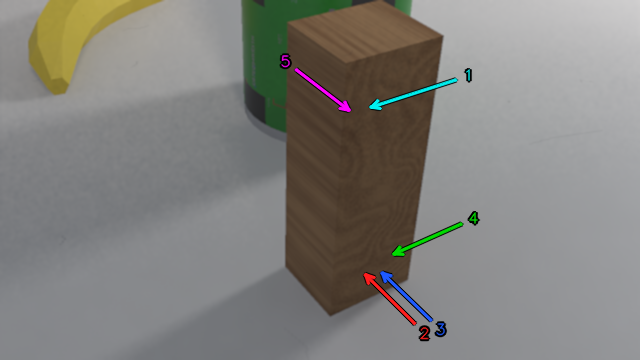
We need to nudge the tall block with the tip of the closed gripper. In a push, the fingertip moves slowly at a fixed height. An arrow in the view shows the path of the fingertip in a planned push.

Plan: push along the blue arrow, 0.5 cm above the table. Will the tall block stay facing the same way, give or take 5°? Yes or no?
No
